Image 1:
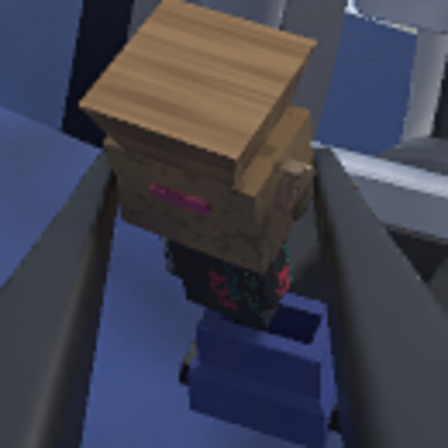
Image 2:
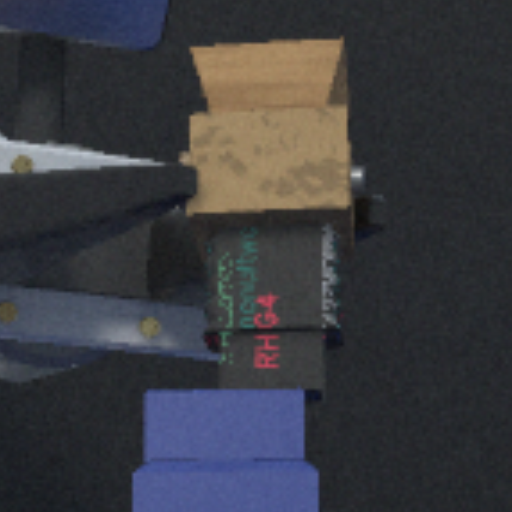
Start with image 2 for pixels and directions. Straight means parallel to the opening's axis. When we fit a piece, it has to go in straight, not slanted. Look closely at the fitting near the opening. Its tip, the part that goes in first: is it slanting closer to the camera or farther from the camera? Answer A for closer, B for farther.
A

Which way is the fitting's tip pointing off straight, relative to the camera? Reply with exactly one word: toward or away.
toward

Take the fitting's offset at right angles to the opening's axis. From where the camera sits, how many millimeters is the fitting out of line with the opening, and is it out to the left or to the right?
6 mm, to the right

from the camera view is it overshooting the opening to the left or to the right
to the right

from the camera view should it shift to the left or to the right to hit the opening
to the left

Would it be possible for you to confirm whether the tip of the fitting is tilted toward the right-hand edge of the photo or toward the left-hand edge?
It is tilted toward the left-hand edge.

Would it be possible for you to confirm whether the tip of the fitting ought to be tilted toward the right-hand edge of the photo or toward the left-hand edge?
It ought to be tilted toward the right-hand edge.

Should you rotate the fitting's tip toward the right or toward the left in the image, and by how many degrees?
Toward the right, 2°
